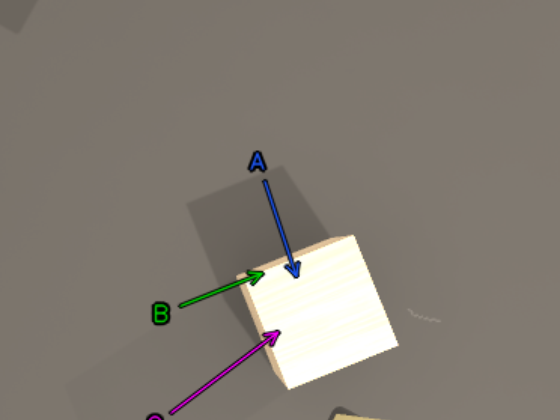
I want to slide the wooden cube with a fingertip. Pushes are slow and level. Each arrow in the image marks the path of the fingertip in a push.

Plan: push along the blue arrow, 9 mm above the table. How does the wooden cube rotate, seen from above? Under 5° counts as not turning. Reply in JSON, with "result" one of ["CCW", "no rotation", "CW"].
{"result": "no rotation"}
